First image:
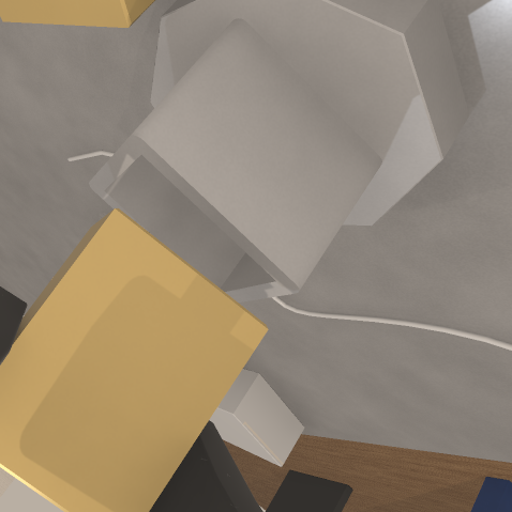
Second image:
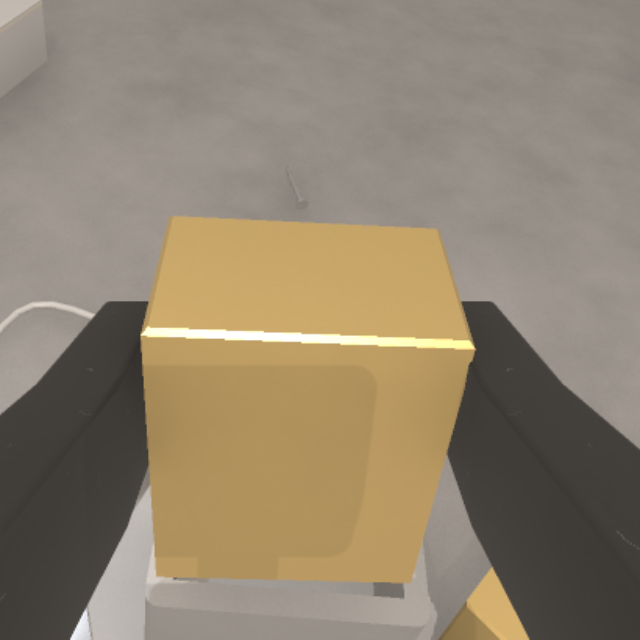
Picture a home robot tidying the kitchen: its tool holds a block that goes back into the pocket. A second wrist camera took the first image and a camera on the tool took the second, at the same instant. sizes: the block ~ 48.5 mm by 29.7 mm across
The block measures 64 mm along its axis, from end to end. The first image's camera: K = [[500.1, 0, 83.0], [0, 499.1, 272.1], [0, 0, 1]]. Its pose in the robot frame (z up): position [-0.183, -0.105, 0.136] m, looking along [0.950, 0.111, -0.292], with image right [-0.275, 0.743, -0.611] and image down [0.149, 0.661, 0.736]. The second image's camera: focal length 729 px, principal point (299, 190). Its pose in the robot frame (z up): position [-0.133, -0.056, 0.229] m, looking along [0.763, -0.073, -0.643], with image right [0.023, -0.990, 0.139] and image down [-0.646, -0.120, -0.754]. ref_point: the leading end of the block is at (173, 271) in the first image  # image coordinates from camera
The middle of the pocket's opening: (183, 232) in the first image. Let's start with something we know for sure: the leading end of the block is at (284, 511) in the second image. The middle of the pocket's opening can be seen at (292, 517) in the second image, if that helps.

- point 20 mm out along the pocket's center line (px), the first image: (143, 283)
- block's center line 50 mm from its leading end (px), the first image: (64, 425)
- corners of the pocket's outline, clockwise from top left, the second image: (192, 446), (393, 465), (404, 598), (172, 579)
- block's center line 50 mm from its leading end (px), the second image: (301, 335)
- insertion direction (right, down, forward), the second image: [-0.14, 0.75, 0.64]
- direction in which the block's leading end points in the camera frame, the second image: [-0.07, 0.84, 0.54]
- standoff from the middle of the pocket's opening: 13 mm
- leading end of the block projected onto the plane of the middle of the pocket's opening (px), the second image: (276, 540)
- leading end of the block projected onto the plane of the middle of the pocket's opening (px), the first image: (200, 235)
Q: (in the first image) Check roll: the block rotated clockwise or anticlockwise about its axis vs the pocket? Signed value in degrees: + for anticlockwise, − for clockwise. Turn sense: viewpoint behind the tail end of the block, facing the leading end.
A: 1
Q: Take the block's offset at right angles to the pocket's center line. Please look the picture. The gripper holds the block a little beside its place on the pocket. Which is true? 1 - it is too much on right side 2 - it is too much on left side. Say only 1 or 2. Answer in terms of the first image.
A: 1
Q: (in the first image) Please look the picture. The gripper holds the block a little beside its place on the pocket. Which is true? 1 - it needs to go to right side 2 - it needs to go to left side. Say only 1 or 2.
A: 2
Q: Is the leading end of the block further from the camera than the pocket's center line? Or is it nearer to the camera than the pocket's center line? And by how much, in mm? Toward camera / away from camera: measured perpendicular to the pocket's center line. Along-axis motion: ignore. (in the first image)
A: nearer, 4 mm
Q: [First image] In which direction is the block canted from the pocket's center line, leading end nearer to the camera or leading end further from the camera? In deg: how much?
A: nearer, 8°
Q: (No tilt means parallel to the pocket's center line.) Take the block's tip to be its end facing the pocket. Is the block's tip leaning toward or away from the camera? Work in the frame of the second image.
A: It's leaning toward the camera.
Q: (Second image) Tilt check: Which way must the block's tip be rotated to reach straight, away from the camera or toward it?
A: The tip must be rotated 7° away from the camera.
